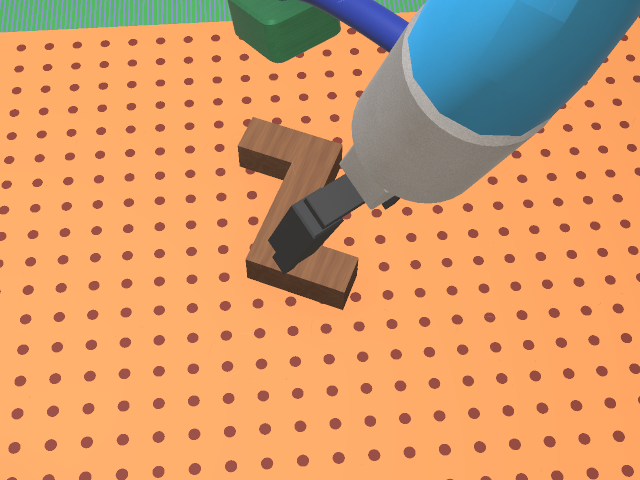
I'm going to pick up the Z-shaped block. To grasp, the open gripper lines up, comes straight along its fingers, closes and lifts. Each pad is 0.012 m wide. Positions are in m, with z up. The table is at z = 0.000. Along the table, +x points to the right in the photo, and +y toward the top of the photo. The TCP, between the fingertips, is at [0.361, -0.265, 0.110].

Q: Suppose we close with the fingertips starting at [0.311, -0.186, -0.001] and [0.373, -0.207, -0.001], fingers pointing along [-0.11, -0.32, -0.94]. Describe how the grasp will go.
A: A finger hits the table on the way in.
